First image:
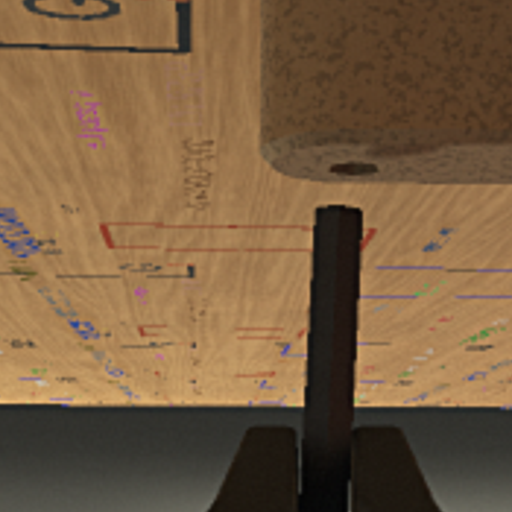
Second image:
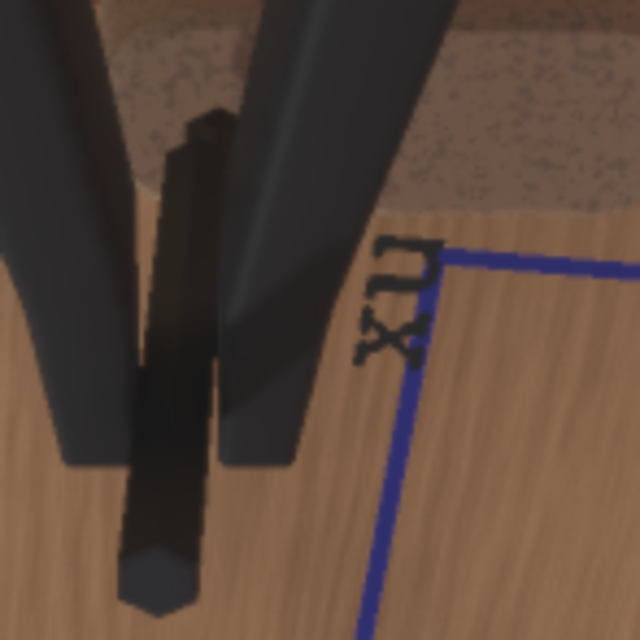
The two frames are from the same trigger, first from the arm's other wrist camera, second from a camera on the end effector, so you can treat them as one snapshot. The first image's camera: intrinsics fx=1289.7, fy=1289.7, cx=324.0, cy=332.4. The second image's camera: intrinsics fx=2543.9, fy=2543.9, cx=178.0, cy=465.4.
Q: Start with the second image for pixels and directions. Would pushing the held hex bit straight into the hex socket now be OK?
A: Not yet. Swing the held hex bit's back end 3 deg right and 3 deg away from the camera, pivoting on its tip. Shift the held hex bit 1.9 mm right. Then guide it straight in.
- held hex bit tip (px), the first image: [339, 210]
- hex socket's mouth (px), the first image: [354, 168]
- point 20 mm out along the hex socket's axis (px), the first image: [355, 338]
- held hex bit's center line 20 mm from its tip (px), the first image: [330, 380]
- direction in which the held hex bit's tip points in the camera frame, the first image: [0.05, -0.99, 0.16]
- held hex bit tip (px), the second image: [197, 167]
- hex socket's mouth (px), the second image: [218, 138]
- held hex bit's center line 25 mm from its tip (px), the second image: [183, 315]
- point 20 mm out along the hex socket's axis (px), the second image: [220, 260]
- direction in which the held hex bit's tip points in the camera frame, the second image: [0.05, -0.57, 0.82]
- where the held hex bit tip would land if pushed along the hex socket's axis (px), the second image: [197, 138]
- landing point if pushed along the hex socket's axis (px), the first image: [339, 168]
